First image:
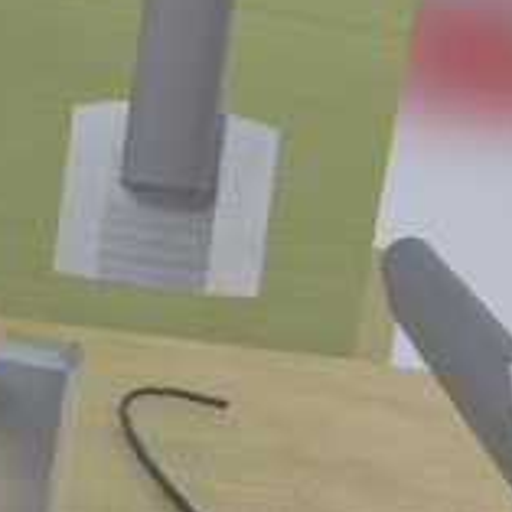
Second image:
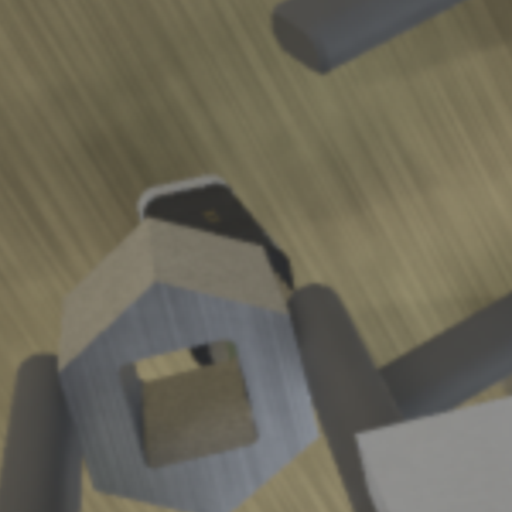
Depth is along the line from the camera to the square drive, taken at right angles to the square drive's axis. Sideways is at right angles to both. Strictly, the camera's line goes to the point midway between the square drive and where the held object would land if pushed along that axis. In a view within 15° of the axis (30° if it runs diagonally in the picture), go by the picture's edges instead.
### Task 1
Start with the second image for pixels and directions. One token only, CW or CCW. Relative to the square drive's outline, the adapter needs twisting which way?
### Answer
CW

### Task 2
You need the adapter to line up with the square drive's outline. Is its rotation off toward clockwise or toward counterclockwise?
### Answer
It's off toward counterclockwise.

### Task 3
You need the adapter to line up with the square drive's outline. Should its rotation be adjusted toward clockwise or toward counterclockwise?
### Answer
It should be adjusted toward clockwise.

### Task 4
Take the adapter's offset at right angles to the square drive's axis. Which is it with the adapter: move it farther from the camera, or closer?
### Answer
Move it farther from the camera, 17 mm.

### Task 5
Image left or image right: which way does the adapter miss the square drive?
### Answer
Image left

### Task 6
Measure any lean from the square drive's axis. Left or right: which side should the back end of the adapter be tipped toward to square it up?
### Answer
Right

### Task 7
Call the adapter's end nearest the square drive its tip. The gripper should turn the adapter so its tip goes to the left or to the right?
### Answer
So the tip goes to the left.
